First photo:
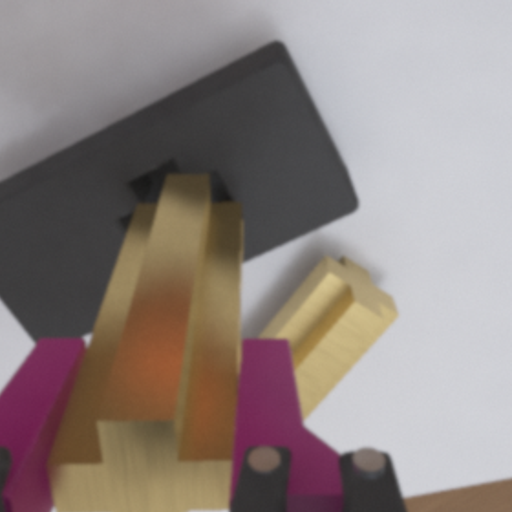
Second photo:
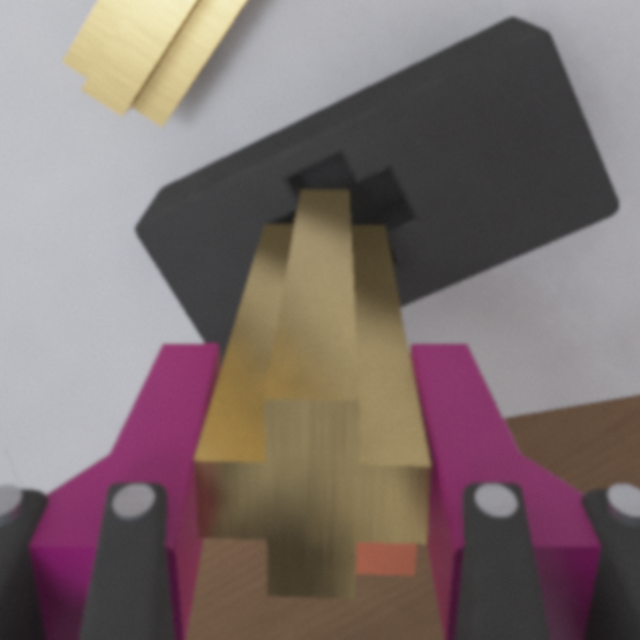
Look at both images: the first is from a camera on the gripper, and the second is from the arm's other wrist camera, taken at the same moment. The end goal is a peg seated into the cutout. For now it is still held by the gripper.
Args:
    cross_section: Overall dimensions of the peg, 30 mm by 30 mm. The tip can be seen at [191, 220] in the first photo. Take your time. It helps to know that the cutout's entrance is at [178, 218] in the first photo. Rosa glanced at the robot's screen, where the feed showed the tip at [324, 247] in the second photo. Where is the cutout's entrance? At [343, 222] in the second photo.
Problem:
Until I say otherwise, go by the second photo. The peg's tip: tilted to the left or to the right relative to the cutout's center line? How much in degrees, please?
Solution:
1 deg right
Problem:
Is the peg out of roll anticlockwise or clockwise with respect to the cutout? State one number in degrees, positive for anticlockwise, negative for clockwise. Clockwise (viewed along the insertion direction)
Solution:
-27
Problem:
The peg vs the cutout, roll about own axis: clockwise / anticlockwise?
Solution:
Clockwise
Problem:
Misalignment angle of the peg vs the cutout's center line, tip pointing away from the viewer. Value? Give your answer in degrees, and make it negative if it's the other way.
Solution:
3
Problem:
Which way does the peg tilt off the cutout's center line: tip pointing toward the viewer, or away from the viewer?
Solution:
Away
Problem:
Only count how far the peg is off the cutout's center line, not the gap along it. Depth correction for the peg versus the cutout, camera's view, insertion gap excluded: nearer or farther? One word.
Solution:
nearer
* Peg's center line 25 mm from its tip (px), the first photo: [182, 269]
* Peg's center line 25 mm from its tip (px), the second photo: [322, 290]
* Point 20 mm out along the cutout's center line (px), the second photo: [344, 256]
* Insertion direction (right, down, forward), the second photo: [0.02, -0.30, 0.95]
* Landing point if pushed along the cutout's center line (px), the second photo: [324, 233]
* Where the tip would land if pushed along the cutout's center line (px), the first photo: [194, 208]
